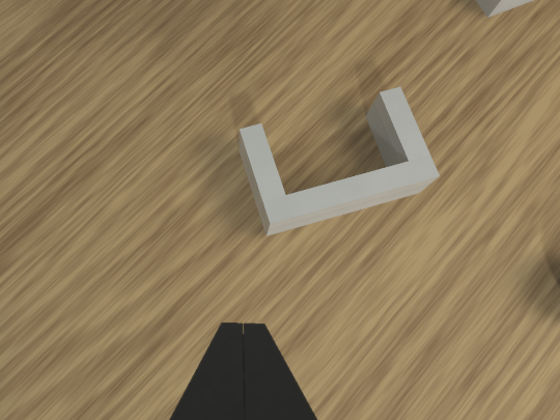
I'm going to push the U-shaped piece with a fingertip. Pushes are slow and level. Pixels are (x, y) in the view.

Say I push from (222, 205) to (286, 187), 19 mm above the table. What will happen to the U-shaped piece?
It slides along with almost no turn.

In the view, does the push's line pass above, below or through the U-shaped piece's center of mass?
Through it

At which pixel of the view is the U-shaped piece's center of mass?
(337, 175)

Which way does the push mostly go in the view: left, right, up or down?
right
